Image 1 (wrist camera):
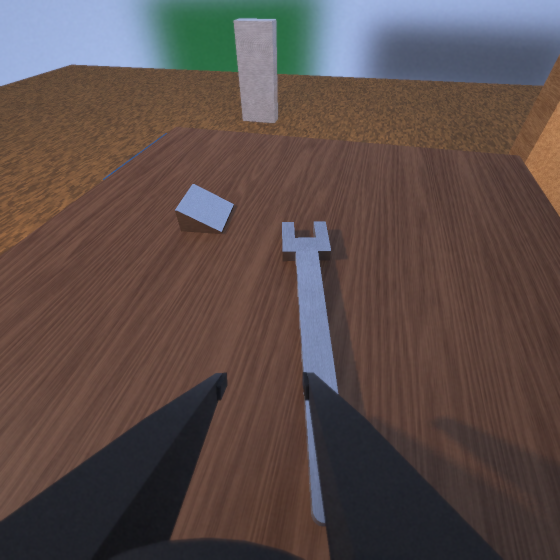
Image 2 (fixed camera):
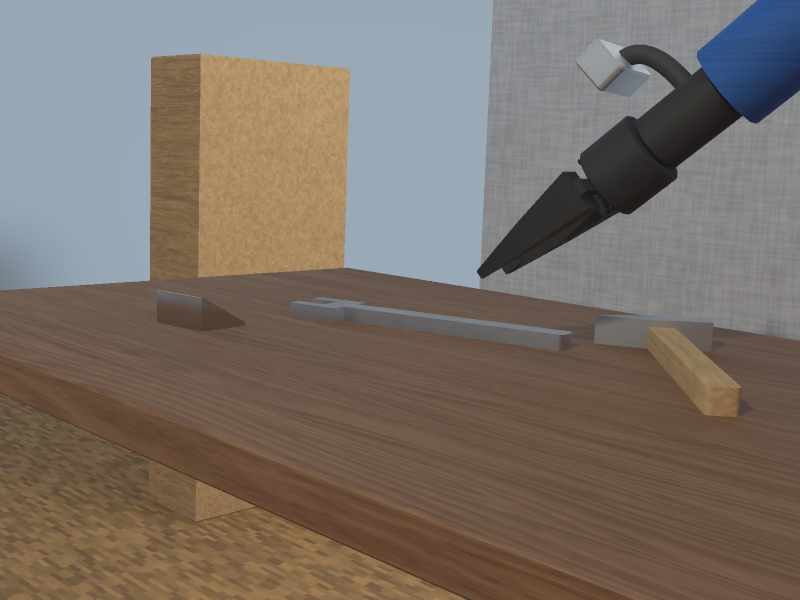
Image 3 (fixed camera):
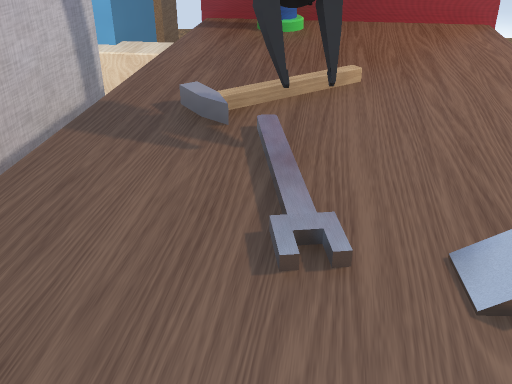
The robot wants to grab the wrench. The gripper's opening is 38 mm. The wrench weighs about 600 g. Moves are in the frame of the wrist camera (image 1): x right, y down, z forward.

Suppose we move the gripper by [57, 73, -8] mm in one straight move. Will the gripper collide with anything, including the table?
Yes.
